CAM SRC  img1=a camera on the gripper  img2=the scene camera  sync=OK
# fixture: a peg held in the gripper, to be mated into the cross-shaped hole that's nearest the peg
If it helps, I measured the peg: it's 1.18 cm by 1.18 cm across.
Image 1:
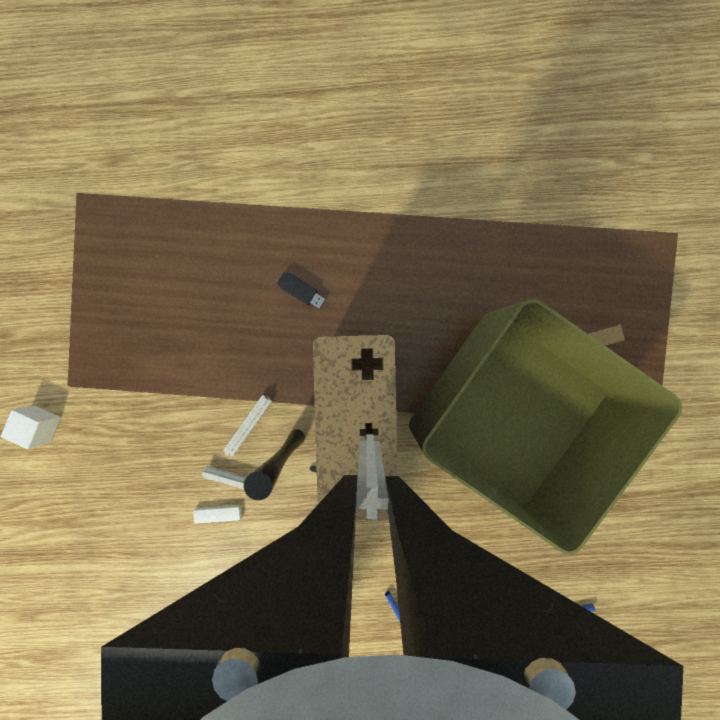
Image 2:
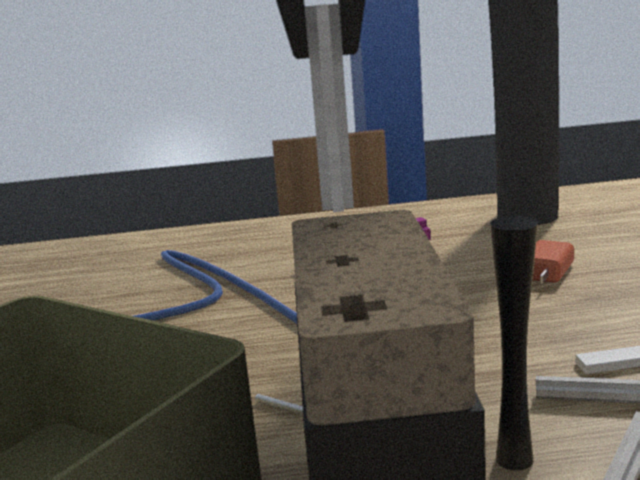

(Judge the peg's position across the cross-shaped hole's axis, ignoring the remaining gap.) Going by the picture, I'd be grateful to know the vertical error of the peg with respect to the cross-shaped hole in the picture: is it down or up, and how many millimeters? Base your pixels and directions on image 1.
Down, 1.7 mm
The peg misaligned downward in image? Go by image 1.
Yes
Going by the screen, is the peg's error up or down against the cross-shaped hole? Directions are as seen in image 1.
The error is down on the screen.
